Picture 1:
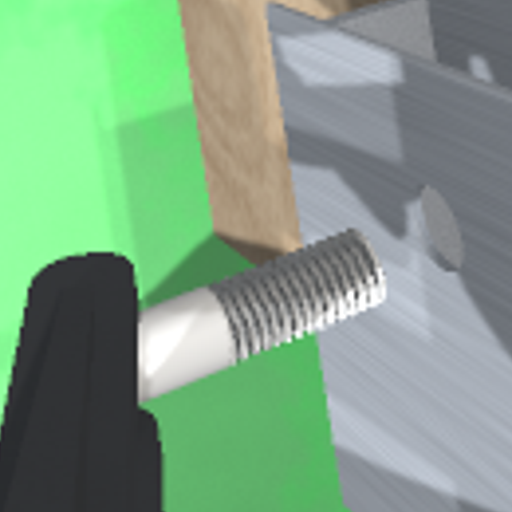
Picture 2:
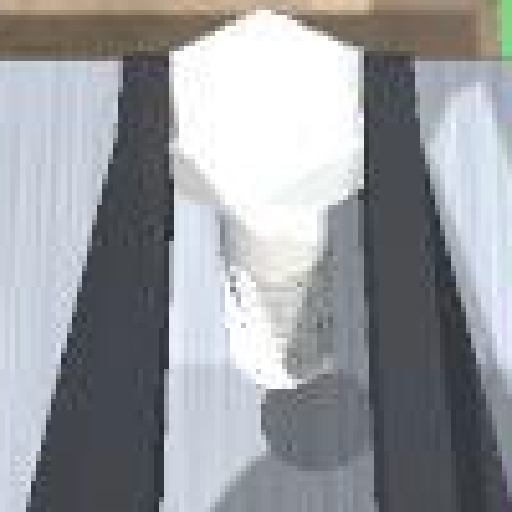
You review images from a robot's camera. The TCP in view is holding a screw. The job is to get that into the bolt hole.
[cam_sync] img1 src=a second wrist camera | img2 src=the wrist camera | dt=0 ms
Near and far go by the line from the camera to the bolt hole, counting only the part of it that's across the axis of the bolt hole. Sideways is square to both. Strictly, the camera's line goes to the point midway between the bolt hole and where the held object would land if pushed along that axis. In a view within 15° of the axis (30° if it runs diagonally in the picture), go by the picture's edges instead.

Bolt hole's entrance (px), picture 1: [435, 228]
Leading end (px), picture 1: [366, 265]
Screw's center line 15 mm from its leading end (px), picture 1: [244, 314]
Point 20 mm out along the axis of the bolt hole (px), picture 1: [277, 289]
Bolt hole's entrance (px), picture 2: [317, 417]
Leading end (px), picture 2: [282, 343]
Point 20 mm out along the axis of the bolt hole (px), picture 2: [323, 317]
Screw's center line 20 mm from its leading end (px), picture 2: [274, 221]
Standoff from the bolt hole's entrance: 7 mm
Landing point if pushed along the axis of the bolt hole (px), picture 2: [281, 378]
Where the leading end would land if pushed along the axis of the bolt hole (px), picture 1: [422, 243]
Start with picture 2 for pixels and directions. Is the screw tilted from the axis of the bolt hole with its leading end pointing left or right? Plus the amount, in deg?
2° right
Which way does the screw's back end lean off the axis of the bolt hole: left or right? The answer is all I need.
Left
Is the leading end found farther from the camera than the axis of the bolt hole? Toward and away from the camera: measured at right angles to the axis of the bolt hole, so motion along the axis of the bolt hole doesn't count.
Yes
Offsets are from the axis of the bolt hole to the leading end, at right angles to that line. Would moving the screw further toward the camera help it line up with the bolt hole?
Yes
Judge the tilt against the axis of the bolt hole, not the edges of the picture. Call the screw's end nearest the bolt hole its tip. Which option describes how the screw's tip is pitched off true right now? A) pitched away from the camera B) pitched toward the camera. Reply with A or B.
B
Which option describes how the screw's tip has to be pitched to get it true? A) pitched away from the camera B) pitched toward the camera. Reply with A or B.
A
